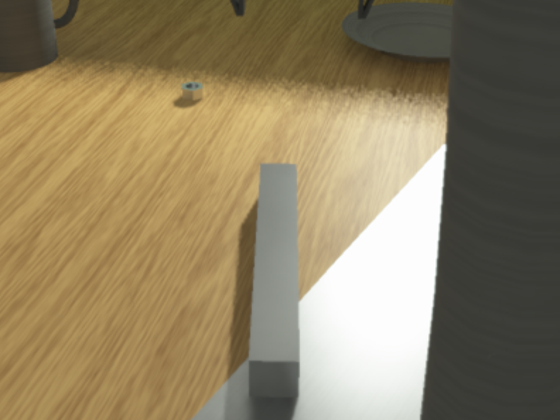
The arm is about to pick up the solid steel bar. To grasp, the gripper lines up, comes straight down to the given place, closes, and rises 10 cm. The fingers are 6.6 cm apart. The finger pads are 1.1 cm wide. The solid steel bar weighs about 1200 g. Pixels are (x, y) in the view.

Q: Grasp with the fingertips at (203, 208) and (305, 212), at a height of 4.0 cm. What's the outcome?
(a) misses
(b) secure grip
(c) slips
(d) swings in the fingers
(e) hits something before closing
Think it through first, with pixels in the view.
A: Way in: clear.
Between the pads: nothing. They close 1.5 cm short of it.
Answer: a
